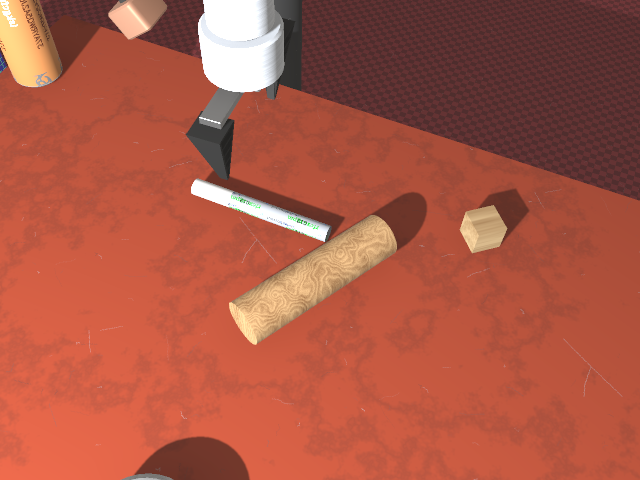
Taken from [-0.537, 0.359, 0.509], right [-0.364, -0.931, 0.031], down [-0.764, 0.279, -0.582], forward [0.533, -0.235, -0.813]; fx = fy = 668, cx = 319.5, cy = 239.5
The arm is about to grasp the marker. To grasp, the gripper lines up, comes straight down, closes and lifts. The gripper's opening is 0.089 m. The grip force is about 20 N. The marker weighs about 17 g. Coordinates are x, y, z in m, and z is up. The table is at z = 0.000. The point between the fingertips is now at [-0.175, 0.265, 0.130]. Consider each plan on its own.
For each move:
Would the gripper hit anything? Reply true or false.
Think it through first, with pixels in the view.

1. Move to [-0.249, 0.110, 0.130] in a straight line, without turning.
Path of the gripper's tip: [249, 135] to [468, 152]
Height above the table: 0.130 m to 0.130 m
Nothing is in the way.
Answer: false

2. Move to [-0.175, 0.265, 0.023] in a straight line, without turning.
Path of the gripper's tip: [249, 135] to [255, 218]
Height above the table: 0.130 m to 0.023 m
Nothing is in the way.
Answer: false
